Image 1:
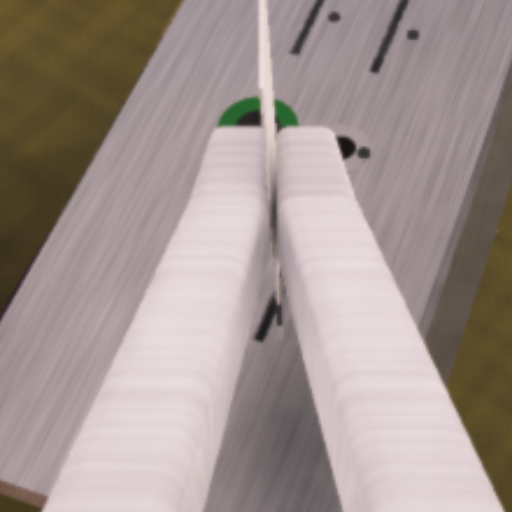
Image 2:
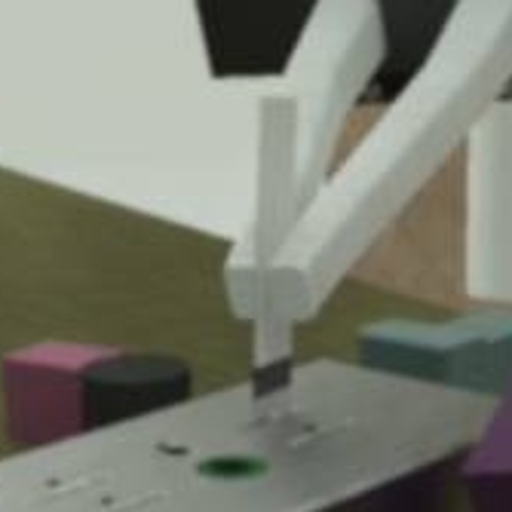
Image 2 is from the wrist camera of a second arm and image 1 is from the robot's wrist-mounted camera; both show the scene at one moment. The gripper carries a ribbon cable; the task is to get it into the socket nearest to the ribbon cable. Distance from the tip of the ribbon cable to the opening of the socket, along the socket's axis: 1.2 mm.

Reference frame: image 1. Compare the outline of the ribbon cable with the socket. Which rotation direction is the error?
Counterclockwise

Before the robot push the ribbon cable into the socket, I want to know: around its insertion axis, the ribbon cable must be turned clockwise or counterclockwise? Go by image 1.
Clockwise

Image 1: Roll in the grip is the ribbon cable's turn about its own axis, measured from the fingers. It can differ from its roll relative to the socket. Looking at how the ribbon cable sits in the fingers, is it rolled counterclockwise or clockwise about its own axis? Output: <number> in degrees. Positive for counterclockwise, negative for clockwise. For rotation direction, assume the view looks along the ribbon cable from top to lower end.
0

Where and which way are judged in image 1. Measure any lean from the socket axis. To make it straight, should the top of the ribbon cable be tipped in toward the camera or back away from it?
It should be tipped 7 degrees back away from the camera.

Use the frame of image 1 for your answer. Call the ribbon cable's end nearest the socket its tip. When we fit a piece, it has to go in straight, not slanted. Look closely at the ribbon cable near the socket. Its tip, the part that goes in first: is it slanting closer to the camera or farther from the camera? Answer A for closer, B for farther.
B
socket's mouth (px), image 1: (282, 284)
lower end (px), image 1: (280, 278)
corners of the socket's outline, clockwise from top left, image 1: (300, 231), (308, 233), (262, 340), (254, 338)
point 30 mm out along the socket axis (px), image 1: (269, 144)
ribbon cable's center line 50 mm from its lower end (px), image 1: (264, 65)
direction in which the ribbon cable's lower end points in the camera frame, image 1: [0.06, 0.67, 0.74]
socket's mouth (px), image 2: (271, 418)
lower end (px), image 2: (272, 412)
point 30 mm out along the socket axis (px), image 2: (270, 263)
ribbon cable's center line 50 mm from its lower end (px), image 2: (277, 144)
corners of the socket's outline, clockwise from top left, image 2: (236, 429), (301, 407), (306, 408), (240, 430)
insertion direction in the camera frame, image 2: [0.01, 0.94, 0.34]
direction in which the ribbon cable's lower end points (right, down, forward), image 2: [-0.02, 0.97, 0.23]
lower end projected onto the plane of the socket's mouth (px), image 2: (272, 418)
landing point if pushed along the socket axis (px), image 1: (281, 283)

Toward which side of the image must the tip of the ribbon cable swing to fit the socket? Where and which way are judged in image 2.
Right

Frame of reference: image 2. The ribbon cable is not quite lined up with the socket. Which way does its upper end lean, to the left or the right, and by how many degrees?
To the right, 2°
